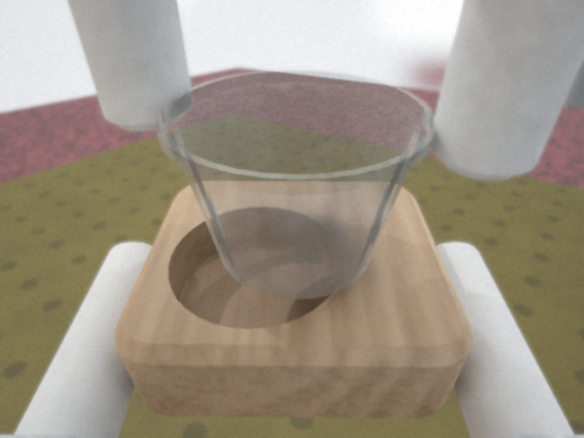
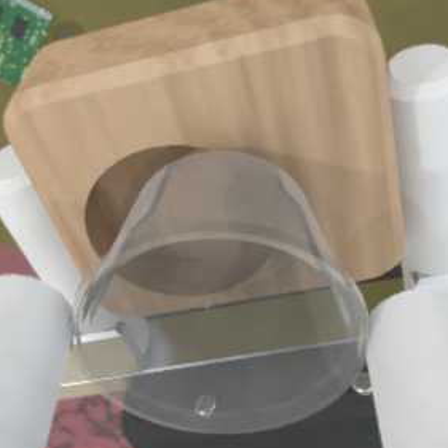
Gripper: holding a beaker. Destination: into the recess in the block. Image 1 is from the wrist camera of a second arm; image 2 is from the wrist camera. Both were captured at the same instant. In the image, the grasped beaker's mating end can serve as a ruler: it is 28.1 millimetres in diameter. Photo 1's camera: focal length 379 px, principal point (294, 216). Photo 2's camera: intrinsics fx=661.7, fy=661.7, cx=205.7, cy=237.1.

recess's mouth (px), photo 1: (256, 256)
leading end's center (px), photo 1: (295, 240)
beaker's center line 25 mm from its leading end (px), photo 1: (296, 111)
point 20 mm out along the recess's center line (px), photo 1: (249, 163)
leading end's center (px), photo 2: (221, 225)
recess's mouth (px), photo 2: (181, 227)
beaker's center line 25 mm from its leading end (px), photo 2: (218, 344)
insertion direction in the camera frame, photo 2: [0.04, -0.64, 0.77]
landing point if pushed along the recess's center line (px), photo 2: (222, 213)
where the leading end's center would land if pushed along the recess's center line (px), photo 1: (295, 252)
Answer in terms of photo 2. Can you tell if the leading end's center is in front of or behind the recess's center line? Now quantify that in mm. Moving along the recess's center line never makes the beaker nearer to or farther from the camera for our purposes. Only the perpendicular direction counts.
in front, 3.6 mm
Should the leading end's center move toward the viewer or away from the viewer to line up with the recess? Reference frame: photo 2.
away
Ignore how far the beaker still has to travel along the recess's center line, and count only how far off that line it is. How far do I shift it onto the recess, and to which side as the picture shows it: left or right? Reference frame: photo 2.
6.6 mm to the left
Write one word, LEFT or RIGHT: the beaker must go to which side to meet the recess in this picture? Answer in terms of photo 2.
LEFT
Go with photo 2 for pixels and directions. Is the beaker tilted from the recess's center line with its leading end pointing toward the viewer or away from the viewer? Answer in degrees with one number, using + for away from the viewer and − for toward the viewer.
0
